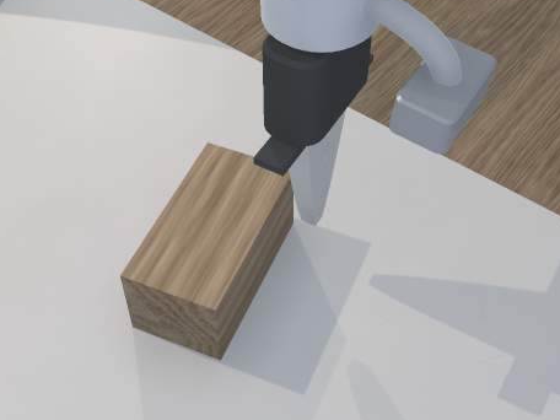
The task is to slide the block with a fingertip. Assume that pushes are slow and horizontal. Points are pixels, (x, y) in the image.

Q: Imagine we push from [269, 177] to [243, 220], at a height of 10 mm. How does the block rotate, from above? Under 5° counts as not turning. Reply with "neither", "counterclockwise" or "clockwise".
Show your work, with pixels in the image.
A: In the image, it goes mostly down.
The center of mass is at [213, 247]. Projected to the push's height, it's at [215, 264].
The push's line passes through the center of mass.
Pushing down, through the center of mass, slides it with almost no turn.
Answer: neither
